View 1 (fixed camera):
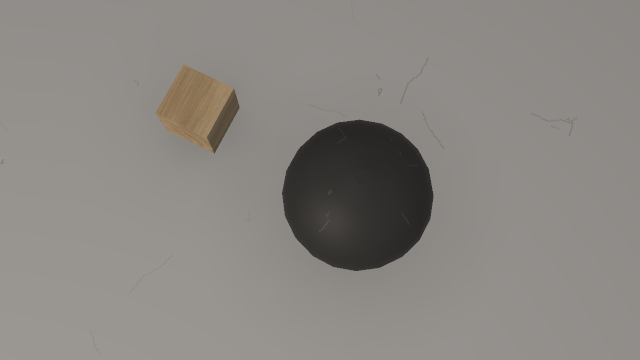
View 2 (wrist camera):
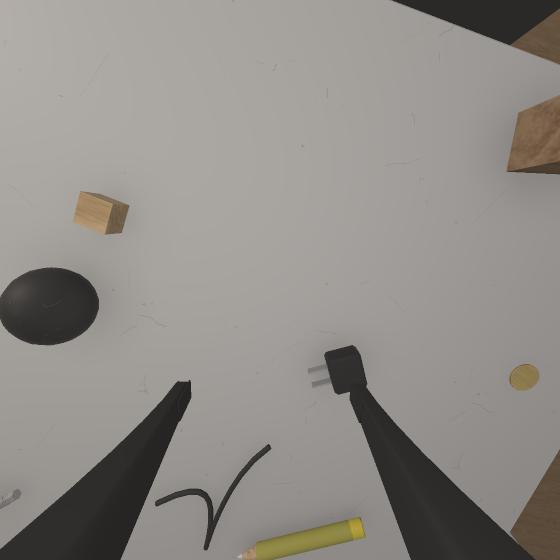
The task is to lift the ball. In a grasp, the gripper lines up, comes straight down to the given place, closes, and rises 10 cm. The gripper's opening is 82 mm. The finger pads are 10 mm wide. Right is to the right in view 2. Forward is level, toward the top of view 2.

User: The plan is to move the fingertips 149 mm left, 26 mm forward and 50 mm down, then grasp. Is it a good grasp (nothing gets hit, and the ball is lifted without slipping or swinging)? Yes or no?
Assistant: Yes

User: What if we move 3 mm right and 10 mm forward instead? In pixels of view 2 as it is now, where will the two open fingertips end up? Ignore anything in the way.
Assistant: [195, 371] and [356, 373]

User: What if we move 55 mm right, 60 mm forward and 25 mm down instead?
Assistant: [295, 264] and [440, 268]

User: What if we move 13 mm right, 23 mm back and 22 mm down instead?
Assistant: [226, 399] and [360, 400]

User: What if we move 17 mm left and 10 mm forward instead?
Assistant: [155, 371] and [317, 373]

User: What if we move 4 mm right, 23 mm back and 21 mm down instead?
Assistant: [211, 401] and [345, 402]

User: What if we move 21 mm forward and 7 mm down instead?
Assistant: [192, 345] and [348, 347]

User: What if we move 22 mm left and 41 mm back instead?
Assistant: [155, 456] and [305, 457]

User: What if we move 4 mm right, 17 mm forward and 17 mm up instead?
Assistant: [185, 376] and [370, 379]
